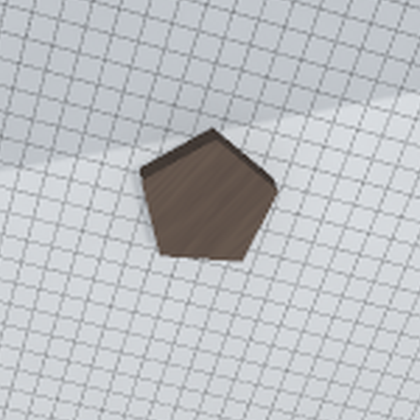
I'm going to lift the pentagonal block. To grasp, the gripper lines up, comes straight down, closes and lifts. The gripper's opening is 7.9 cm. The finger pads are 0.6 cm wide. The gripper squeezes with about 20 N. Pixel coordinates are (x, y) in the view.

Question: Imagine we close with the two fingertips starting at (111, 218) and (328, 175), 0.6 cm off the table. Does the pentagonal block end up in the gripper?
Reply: Yes
